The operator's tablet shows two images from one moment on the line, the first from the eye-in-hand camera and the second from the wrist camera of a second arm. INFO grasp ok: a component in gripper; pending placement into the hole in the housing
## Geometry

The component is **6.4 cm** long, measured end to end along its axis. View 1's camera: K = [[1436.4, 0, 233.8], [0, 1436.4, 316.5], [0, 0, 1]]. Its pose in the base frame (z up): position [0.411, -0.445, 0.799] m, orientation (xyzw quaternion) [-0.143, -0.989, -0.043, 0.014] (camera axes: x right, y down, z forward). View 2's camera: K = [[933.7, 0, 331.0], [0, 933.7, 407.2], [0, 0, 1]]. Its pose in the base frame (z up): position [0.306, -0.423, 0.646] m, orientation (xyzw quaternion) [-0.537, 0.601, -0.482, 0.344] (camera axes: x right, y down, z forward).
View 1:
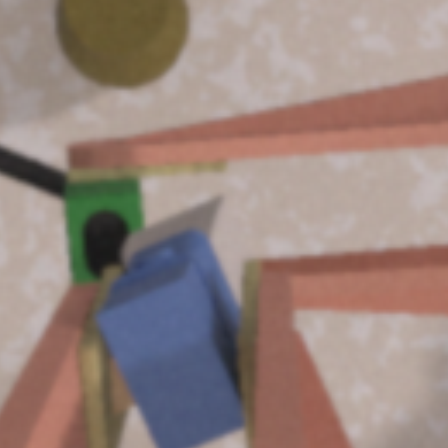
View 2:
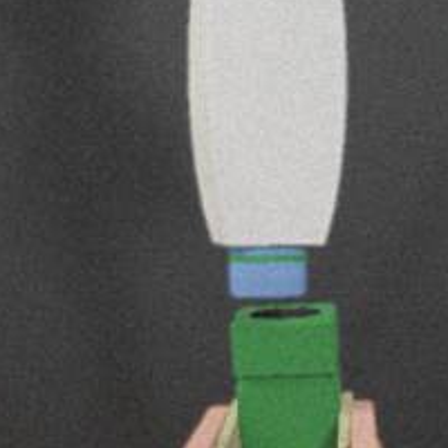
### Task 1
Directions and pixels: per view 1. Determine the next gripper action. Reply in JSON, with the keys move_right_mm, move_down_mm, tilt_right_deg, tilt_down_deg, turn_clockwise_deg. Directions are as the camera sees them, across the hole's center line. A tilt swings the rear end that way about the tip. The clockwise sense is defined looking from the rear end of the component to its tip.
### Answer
{"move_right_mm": -12.7, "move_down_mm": 0.2, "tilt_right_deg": 7, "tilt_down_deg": 2, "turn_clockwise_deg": 20}
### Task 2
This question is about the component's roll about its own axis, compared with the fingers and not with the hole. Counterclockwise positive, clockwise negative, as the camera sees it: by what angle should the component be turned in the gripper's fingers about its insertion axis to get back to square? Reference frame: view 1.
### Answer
-20°
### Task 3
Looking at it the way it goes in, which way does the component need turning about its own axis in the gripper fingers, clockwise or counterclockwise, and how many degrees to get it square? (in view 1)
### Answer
20° clockwise
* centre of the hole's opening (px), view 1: (106, 245)
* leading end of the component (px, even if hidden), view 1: (212, 250)
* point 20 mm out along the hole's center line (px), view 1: (106, 278)
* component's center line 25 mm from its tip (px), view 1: (201, 285)
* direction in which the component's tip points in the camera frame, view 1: [0.03, -0.19, 0.98]
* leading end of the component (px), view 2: (268, 294)
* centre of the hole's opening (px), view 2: (284, 313)
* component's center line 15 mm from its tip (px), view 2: (266, 155)
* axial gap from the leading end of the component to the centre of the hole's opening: 5 mm
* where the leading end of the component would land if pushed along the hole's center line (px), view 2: (271, 339)
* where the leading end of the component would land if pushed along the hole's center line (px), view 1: (209, 242)
